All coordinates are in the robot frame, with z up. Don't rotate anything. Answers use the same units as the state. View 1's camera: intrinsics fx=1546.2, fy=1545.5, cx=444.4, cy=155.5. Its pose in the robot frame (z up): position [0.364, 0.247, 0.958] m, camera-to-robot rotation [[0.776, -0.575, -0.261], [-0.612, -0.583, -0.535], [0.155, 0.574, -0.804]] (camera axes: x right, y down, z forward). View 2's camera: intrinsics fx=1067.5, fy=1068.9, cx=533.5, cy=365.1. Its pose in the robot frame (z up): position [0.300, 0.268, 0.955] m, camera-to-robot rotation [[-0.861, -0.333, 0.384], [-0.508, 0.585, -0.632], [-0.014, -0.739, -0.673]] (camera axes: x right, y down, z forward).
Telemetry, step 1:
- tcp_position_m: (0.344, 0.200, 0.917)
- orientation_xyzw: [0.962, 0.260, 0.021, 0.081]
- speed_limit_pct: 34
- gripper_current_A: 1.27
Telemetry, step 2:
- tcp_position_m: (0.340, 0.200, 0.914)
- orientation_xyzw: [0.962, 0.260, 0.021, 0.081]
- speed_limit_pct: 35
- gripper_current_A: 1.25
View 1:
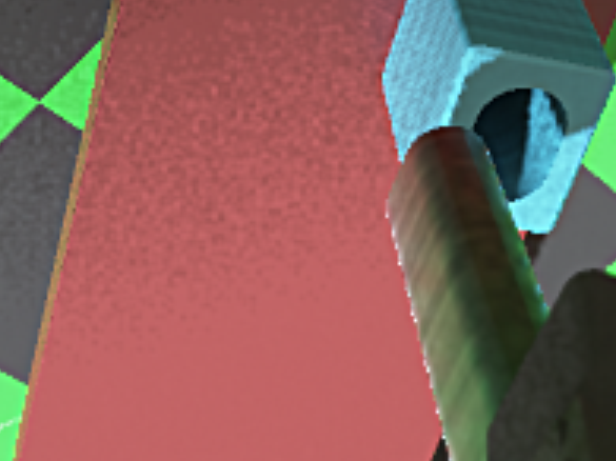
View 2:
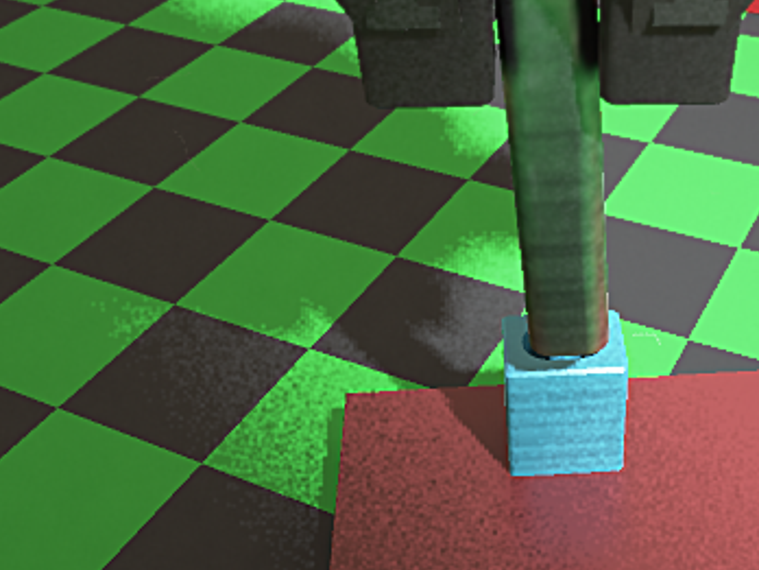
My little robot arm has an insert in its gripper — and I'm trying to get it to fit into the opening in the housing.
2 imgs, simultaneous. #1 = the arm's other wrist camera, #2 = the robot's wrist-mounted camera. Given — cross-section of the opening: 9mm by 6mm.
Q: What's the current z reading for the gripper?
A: 0.914 m
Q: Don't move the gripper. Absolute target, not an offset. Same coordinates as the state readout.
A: (0.340, 0.200, 0.914)
